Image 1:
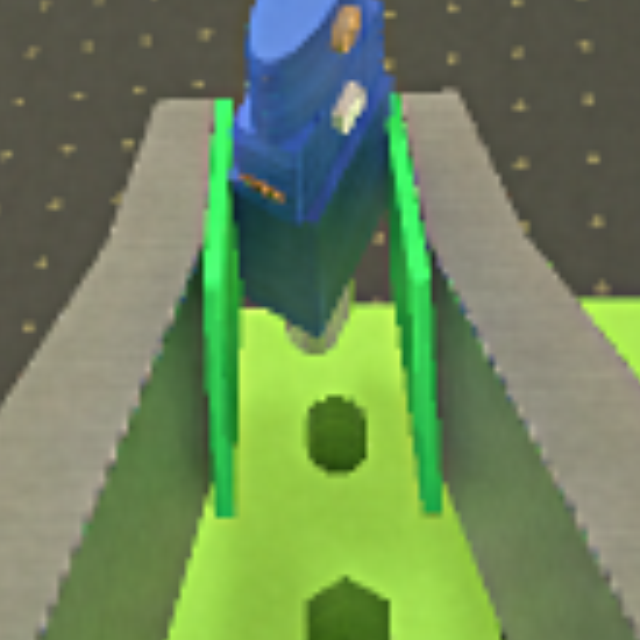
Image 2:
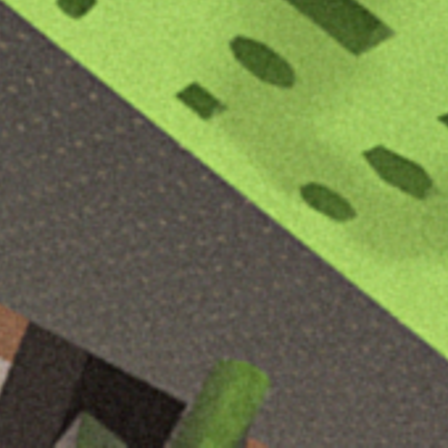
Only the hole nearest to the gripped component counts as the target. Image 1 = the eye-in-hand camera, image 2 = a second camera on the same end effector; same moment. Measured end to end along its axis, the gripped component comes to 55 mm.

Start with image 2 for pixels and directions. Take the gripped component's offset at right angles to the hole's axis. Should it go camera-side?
No.
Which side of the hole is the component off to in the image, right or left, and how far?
Right, 1.9 mm
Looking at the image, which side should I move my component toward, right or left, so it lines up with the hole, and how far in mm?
Left, 1.9 mm
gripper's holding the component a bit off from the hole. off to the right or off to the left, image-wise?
to the right
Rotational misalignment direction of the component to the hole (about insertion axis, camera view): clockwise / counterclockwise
clockwise
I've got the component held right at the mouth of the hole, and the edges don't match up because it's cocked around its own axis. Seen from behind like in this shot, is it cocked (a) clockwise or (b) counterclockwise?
a
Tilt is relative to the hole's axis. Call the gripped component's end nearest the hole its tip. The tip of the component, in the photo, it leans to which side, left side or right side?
left
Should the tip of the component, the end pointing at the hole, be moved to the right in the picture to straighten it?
Yes
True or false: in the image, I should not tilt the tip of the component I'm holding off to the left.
True
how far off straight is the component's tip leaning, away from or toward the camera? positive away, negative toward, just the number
+14°
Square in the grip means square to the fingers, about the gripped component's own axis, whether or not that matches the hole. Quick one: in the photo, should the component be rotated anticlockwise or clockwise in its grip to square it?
It should be rotated anticlockwise in its grip.
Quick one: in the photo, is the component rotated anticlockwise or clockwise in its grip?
It's rotated clockwise in its grip.
